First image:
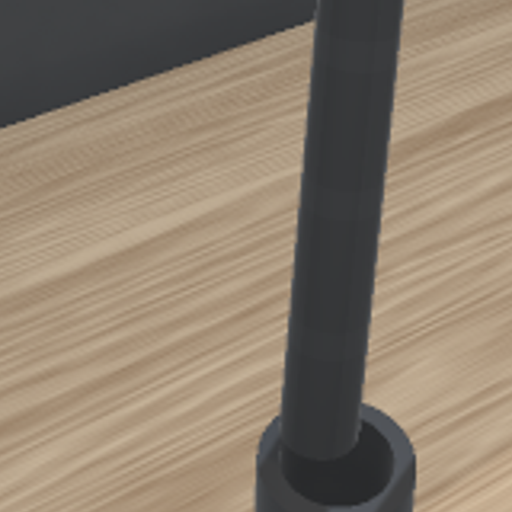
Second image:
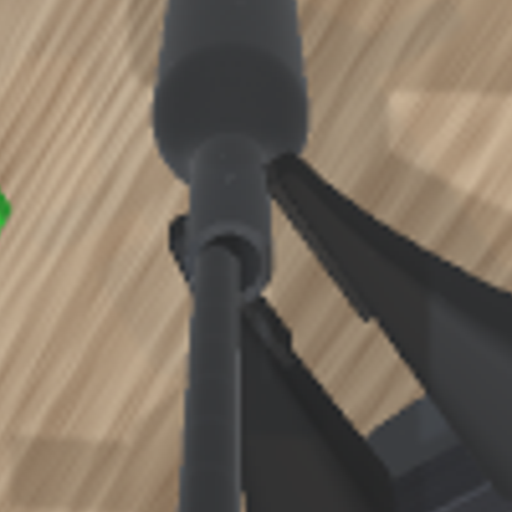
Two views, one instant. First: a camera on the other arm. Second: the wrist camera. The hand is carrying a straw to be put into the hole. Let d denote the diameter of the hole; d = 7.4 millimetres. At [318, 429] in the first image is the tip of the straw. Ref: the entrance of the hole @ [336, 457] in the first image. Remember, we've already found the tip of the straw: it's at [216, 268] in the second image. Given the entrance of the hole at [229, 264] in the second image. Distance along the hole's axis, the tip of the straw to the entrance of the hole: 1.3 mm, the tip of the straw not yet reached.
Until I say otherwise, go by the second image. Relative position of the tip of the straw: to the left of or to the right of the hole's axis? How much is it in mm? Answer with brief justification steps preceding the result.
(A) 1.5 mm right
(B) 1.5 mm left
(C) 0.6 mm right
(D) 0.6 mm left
Tip at [216, 268], hole at [229, 264]
Gap along the axis ≈ 1.3 mm
Pushed straight in, it lands at [216, 263]
Its miss has a component of 12.9 px left
Scale that way ≈ 8.67 px/mm
Offset = 12.9 / 8.67 = 1.5 mm
=> B
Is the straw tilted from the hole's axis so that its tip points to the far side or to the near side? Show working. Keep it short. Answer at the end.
If it were straight, the straw would be seen about 23° from end-on
It's seen about 20° from end-on
Its tail end leans 23 - 20 = 3° to the near side, so its tip points to the far side
=> Far side
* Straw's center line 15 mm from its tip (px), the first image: [339, 218]
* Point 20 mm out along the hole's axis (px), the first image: [355, 180]
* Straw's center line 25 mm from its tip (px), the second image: [213, 354]
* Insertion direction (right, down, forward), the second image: [0.02, -0.18, 0.98]
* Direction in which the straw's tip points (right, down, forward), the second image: [0.02, -0.11, 0.99]
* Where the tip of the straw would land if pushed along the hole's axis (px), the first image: [317, 446]
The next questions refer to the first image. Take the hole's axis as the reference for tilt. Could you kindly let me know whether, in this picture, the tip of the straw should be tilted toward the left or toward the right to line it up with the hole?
The tip should be tilted toward the right.
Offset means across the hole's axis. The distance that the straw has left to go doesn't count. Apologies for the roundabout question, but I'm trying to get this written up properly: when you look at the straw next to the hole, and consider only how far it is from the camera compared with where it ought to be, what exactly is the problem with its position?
It's too far from the camera
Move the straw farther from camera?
No
